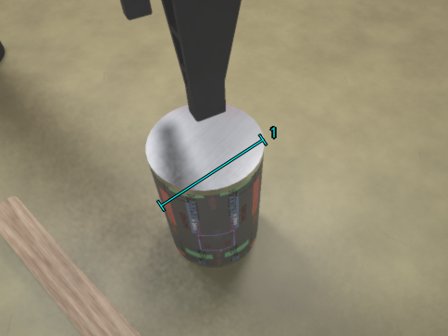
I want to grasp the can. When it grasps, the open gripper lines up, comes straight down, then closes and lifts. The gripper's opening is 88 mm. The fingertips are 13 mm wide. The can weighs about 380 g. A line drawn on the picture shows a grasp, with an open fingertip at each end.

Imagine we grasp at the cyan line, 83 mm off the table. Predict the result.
It's held firmly, and lifts cleanly.
